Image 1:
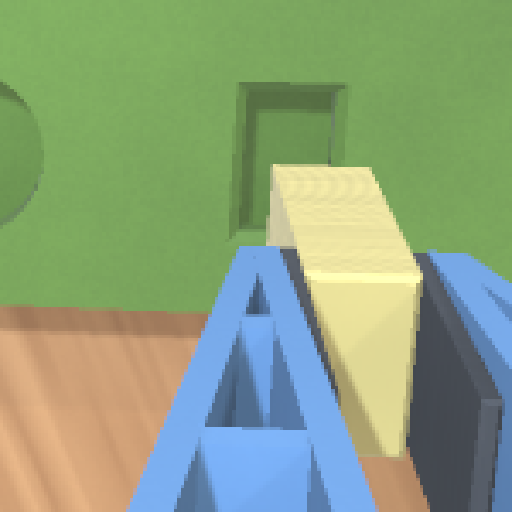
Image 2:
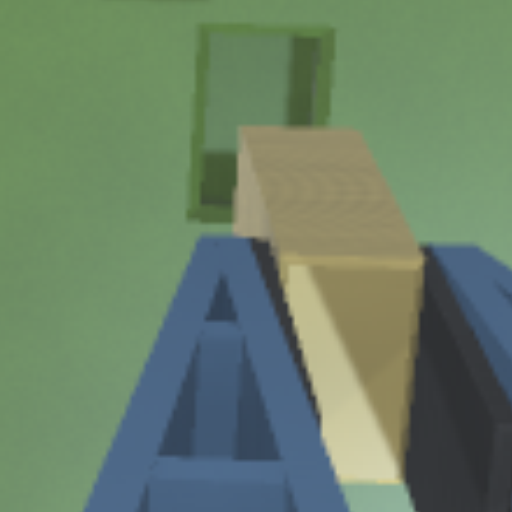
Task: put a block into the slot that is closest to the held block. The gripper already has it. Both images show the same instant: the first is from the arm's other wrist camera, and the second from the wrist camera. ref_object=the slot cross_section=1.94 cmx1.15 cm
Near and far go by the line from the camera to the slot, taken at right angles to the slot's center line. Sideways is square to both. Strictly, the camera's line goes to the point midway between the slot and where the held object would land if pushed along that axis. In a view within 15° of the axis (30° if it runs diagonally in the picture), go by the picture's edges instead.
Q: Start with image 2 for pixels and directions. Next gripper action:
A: It's lined up and straight, so slide it straight in.
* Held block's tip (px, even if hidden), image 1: (314, 242)
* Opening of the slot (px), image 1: (287, 165)
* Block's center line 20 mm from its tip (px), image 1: (335, 307)
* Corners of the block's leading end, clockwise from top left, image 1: (277, 168), (362, 171), (350, 315), (267, 312)
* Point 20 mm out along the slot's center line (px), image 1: (303, 213)
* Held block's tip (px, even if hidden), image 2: (291, 221)
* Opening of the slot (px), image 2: (260, 126)
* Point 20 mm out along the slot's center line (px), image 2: (279, 183)
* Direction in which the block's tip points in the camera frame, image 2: [0.07, -0.31, 0.95]
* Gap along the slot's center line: 3.11 cm
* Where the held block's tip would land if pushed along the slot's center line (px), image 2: (259, 127)
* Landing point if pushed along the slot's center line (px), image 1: (288, 164)
